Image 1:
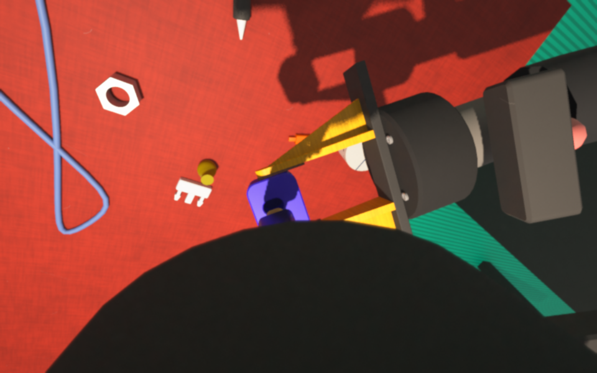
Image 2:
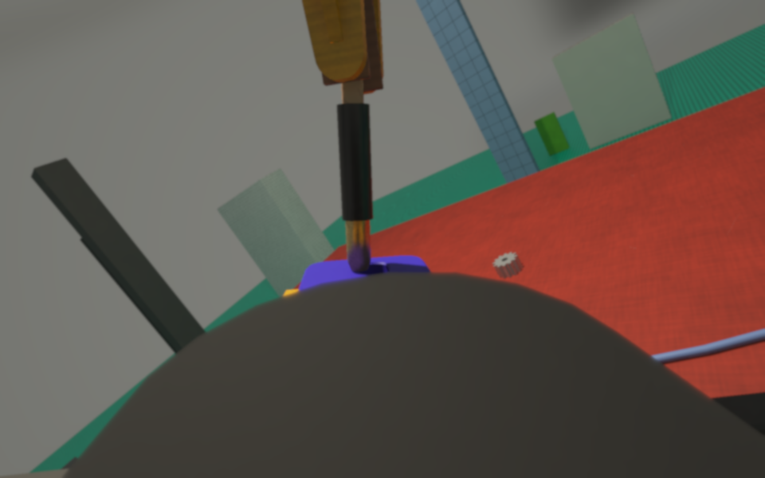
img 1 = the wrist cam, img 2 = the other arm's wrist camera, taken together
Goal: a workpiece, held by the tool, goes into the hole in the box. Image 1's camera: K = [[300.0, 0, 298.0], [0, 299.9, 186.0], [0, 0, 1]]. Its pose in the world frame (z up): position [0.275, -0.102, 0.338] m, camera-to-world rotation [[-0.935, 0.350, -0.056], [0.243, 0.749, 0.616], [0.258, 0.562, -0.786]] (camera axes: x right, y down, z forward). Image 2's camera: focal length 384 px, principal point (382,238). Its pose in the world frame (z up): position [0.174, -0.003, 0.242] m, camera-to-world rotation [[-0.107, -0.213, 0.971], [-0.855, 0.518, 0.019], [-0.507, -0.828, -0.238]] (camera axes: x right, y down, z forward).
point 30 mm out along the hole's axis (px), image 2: (368,164)
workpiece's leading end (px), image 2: (359,267)
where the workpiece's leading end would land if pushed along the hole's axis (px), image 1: (275,214)
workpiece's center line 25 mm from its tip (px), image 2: (355,182)
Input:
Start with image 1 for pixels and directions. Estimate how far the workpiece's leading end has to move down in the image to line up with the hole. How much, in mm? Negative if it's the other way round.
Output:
-4.4
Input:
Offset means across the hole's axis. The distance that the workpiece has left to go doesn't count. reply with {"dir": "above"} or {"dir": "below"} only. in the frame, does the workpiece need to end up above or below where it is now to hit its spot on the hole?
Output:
{"dir": "above"}
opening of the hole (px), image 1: (273,206)
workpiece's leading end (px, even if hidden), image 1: (275,214)
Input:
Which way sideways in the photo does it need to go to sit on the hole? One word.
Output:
left
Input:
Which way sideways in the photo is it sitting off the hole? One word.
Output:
right
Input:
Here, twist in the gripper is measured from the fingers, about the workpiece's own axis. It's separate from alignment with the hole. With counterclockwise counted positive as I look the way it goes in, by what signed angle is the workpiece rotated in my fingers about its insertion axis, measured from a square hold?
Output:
15°
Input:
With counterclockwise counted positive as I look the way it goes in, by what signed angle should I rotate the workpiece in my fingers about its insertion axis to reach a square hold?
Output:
-15°
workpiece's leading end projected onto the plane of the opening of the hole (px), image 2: (359,268)
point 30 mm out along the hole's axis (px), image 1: (275,220)
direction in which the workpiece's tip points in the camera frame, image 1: [-0.11, -0.13, 0.99]
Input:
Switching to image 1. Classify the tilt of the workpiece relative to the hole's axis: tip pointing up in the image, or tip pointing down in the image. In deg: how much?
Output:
2° down
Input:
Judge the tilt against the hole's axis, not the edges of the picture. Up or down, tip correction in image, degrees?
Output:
Up 2°
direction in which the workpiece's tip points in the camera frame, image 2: [0.03, 0.98, 0.22]
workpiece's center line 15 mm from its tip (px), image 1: (276,220)
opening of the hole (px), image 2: (374,267)
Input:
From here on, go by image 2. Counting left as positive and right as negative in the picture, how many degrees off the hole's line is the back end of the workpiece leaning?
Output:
-2°
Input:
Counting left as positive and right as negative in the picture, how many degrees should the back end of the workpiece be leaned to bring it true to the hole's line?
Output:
2°
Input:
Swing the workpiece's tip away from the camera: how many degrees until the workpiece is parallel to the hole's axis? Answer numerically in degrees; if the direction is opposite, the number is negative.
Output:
0
